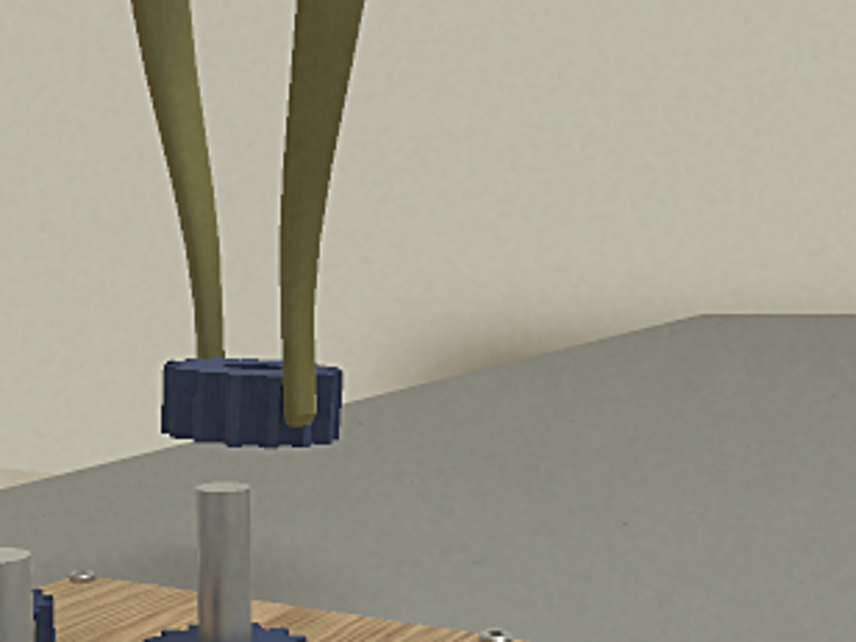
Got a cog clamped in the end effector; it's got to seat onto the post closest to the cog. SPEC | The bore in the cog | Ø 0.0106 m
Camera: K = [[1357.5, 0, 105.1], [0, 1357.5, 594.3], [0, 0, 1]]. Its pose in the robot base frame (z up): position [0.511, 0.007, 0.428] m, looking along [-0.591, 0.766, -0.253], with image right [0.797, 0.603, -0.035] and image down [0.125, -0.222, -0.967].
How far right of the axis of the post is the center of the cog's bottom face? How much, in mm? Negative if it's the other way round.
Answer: 4.7
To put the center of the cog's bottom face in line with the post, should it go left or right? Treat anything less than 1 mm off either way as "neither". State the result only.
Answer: left
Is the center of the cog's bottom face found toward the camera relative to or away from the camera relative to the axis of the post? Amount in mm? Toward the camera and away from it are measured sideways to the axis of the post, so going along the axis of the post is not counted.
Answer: Unclear from this view: somewhere between 8.0 mm toward and 5.0 mm away. I'd look again from closer, or from another side.
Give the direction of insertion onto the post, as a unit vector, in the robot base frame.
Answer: [0.00, 0.00, -1.00]
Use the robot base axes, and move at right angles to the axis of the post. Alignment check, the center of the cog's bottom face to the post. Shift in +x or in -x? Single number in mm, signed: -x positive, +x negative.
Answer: 3.4
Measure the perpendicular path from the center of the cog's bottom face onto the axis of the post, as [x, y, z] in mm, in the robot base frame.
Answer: [-3.4, -3.5, 0.0]
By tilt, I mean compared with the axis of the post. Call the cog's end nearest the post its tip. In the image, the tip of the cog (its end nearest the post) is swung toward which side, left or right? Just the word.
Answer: left
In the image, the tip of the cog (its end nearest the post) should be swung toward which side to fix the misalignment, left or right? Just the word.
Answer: right
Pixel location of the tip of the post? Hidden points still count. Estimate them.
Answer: (222, 487)
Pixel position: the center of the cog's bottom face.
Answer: (249, 434)
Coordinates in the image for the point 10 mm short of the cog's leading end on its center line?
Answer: (252, 377)
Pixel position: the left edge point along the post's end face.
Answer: (195, 487)
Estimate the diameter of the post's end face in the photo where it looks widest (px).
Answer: 55 px
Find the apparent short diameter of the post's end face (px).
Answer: 10 px
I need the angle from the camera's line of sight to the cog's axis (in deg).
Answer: 81.6°
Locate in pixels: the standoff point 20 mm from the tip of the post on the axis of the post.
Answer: (221, 373)
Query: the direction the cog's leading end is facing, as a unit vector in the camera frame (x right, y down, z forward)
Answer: [-0.03, 0.96, 0.27]
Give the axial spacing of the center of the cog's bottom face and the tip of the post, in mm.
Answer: 9.1 mm
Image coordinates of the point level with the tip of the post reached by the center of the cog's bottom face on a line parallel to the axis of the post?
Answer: (249, 485)
